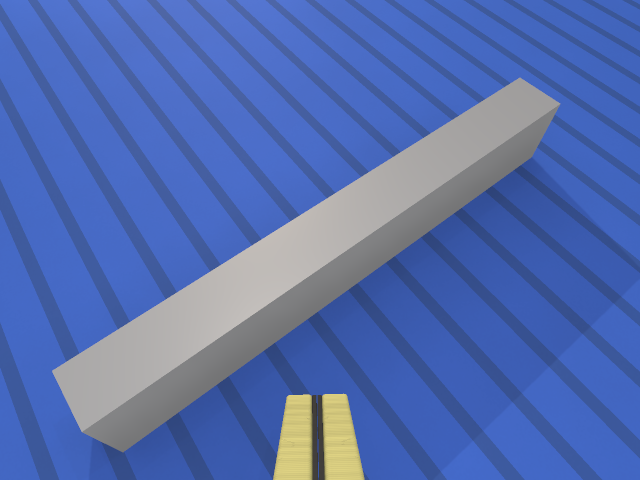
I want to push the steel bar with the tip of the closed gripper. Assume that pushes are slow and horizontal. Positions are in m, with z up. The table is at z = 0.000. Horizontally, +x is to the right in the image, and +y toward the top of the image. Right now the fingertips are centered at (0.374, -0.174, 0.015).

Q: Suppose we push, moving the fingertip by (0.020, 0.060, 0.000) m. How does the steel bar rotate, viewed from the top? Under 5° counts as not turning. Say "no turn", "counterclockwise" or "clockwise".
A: no turn

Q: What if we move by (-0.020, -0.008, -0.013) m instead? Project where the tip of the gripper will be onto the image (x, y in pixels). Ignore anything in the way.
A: (247, 448)

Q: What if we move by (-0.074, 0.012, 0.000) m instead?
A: (58, 365)

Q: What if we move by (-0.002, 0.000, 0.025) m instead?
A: (309, 381)
